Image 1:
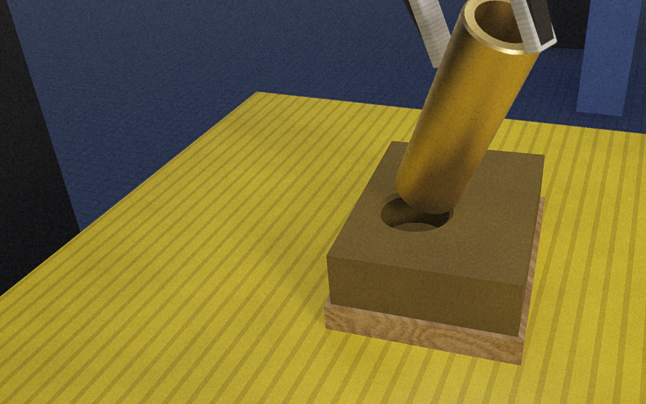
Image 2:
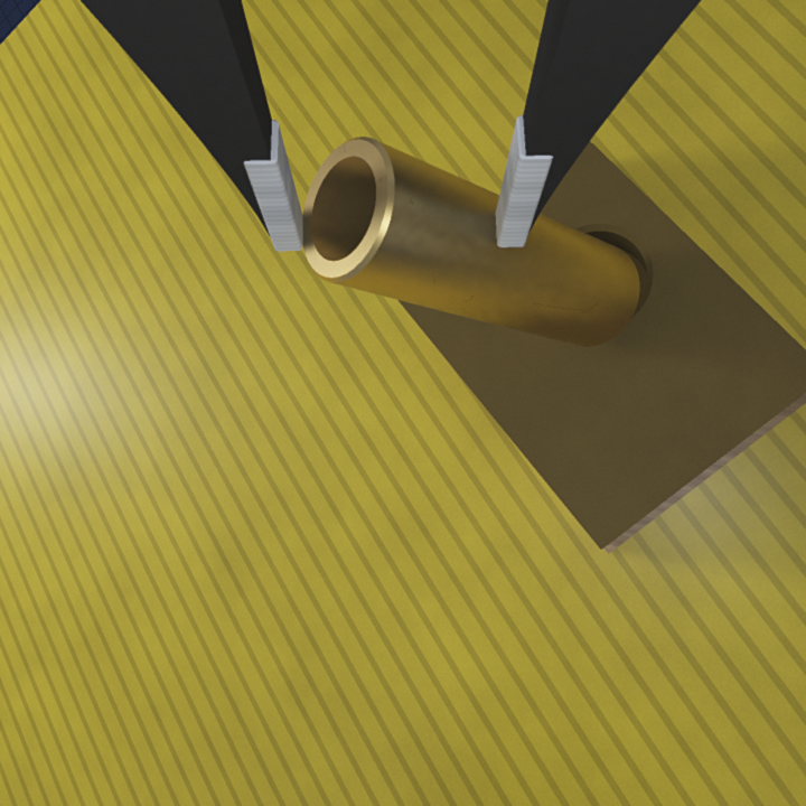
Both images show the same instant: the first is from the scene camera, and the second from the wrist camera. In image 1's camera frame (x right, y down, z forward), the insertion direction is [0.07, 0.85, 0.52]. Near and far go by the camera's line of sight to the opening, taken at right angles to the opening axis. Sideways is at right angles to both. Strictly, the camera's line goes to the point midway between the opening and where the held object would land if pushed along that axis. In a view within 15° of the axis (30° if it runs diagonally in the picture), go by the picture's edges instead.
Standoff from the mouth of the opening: 10.7 mm
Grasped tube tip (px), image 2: (592, 295)
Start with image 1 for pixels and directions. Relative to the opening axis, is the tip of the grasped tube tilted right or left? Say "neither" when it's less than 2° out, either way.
Left
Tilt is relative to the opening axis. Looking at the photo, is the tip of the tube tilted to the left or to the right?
To the left.
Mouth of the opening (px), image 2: (594, 278)
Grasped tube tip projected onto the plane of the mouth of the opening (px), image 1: (428, 203)
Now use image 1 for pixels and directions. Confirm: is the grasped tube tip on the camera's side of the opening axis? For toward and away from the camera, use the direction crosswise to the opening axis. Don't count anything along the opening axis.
No
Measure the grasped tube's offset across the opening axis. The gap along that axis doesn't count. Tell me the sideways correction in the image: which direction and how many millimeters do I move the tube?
Left, 6.8 mm
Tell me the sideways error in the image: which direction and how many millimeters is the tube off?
Right, 6.8 mm
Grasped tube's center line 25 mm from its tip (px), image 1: (442, 155)
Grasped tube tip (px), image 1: (428, 186)
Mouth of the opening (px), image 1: (414, 210)
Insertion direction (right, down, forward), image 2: [0.36, 0.11, 0.93]
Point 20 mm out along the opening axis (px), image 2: (586, 261)
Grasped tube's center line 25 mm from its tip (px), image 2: (547, 280)
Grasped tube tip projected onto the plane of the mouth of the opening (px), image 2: (595, 303)
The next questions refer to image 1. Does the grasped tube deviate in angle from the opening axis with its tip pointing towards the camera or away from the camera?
Away
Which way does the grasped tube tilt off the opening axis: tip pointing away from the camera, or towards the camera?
Away
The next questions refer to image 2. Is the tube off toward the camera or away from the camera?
toward the camera
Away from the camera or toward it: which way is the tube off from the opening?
toward
